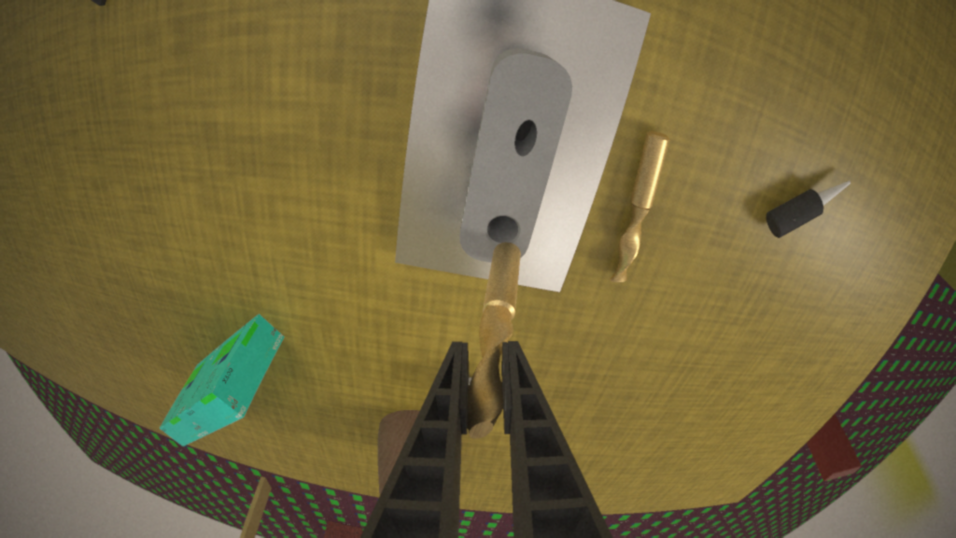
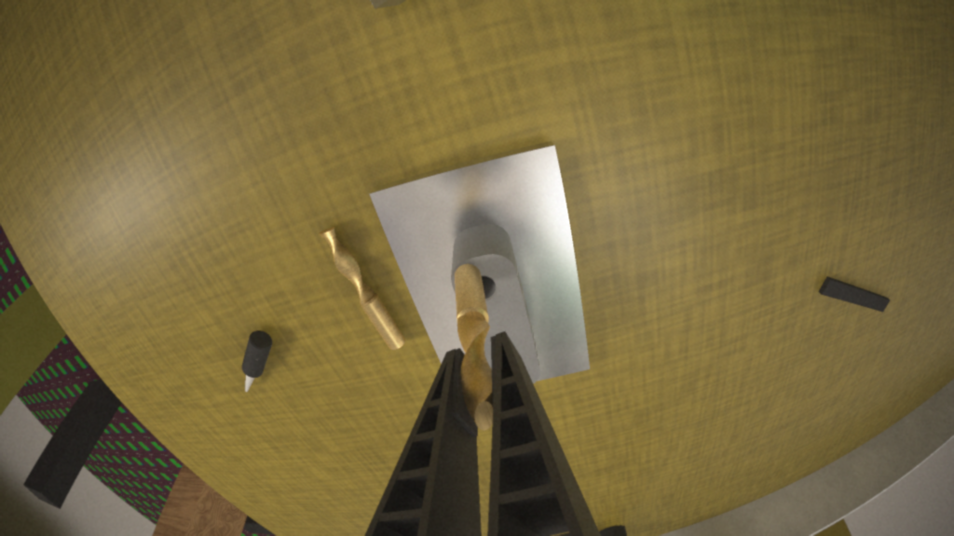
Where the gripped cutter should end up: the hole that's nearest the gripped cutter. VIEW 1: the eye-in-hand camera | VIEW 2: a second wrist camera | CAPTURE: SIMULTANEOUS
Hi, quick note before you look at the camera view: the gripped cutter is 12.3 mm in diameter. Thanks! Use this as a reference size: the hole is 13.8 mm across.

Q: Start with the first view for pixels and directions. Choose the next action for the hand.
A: Tilt the gripped cutter's rear end 5.8° right and 3.3° toward the camera, pivoting on its leading end. Move the gripped cutter 1.8 mm left and 10.7 mm toward the camera. Then guide it straight in.
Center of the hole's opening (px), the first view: x=502, y=230
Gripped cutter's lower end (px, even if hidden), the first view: x=507, y=251
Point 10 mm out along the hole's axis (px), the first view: x=502, y=242
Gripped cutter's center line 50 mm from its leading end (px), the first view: x=495, y=333
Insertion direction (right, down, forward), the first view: [0.04, -0.57, 0.82]
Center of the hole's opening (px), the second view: x=481, y=288
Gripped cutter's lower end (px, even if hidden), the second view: x=467, y=274
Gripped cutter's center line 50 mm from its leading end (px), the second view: x=474, y=336
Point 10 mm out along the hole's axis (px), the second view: x=482, y=300
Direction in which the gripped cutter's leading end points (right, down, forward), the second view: [-0.07, -0.43, 0.90]
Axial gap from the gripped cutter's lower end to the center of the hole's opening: 0.7 mm
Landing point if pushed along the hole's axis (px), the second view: x=467, y=273
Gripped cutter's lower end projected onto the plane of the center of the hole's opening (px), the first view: x=507, y=251
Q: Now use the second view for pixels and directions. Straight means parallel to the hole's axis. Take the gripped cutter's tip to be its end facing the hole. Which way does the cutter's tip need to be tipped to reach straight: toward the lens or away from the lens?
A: Toward the lens, by 5.7°.
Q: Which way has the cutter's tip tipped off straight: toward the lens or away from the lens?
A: Away from the lens, by 5.7°.
